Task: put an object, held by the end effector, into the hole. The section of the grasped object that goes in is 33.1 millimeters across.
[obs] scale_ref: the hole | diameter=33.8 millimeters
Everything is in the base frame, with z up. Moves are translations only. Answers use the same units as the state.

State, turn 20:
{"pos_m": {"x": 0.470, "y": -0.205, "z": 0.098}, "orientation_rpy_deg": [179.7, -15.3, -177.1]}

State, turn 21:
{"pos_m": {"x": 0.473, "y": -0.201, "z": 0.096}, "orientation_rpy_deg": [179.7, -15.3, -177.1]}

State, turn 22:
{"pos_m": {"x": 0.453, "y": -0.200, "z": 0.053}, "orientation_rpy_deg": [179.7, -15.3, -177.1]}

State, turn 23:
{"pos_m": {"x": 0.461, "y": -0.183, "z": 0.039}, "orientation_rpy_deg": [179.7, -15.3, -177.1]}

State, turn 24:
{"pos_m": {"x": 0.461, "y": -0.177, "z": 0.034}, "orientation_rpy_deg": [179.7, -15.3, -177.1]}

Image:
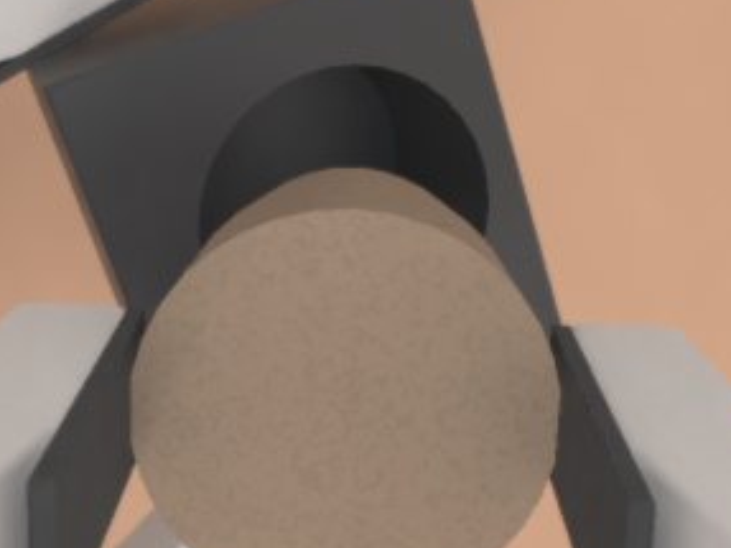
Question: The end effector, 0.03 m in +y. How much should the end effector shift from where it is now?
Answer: {"x": 0.000, "y": 0.030, "z": 0.000}
